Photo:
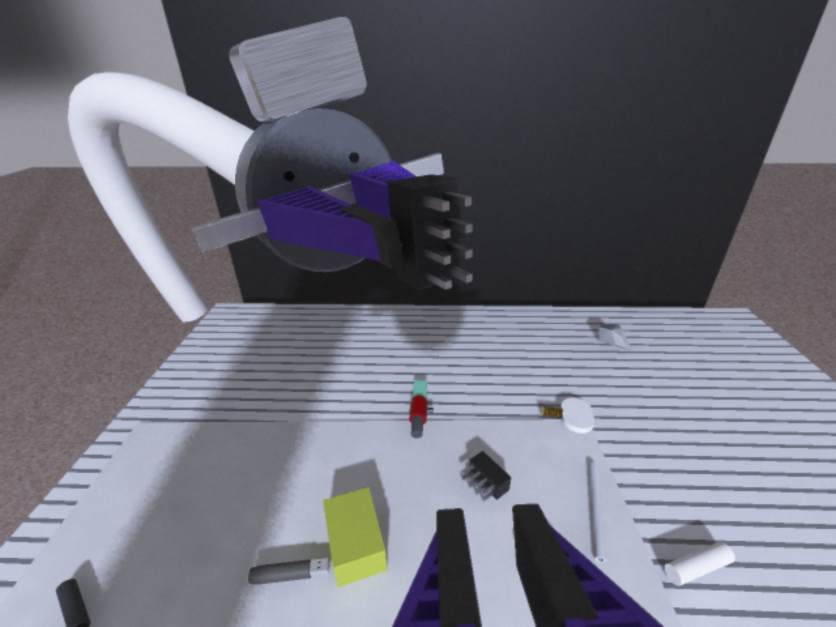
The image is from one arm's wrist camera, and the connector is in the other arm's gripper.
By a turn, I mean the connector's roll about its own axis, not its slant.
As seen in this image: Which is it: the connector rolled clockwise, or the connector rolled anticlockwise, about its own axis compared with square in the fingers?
clockwise
